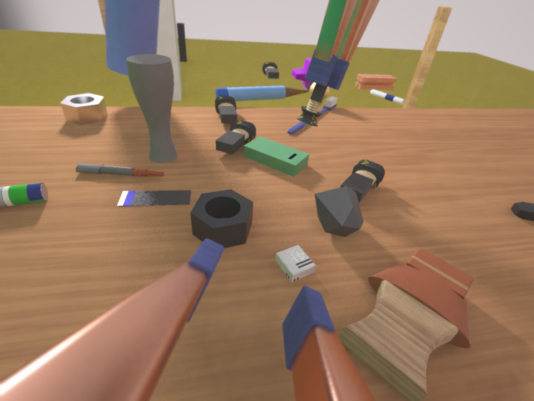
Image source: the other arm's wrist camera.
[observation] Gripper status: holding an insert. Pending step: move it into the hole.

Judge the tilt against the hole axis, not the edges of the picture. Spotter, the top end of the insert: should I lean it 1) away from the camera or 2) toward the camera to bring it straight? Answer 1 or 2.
2
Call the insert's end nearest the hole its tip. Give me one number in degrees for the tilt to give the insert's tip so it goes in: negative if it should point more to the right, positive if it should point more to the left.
-12.2°
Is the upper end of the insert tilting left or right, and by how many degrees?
Right, 12.2 degrees
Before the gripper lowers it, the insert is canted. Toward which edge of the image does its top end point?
Right
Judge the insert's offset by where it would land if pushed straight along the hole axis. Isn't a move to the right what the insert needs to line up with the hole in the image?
No
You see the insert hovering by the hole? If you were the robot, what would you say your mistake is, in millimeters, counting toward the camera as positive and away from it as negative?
-16.5 mm
